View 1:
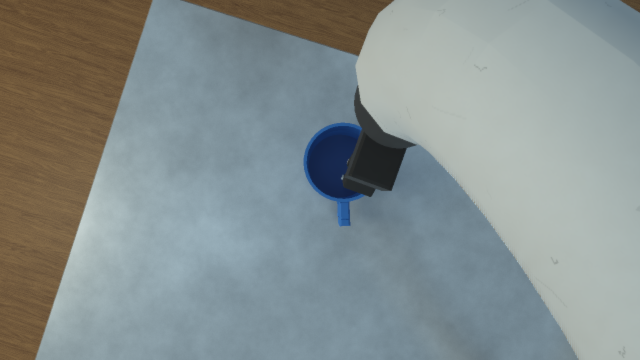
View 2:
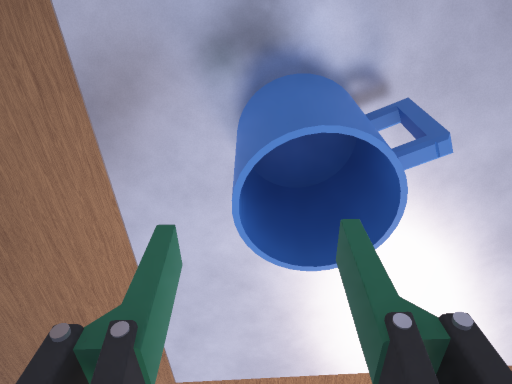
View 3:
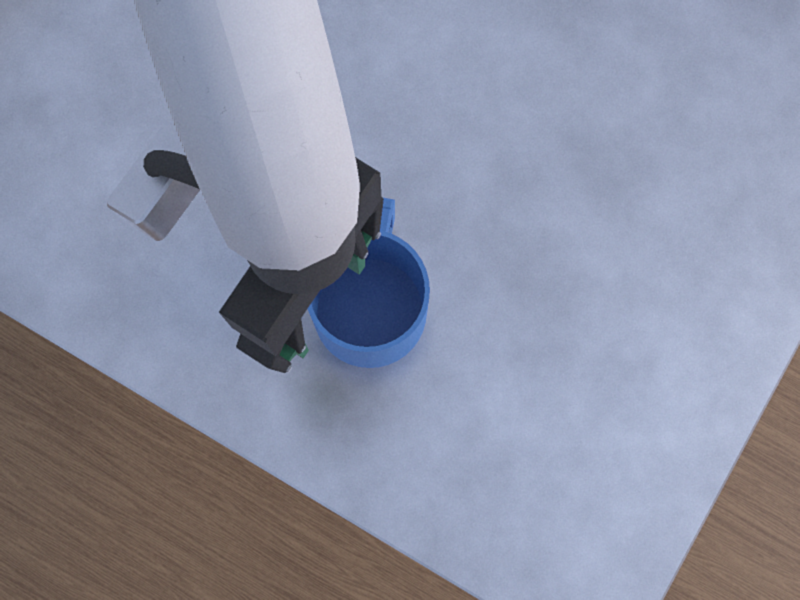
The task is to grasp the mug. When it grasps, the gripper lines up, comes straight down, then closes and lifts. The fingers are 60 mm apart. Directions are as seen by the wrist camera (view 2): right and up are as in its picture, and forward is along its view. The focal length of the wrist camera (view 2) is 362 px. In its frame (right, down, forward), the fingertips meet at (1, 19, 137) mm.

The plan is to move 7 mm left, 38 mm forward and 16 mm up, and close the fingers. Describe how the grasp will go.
The fingers miss it, and close on air.

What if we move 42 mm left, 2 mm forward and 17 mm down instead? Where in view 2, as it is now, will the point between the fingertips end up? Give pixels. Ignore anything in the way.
(149, 288)

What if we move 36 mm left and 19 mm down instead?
(162, 293)
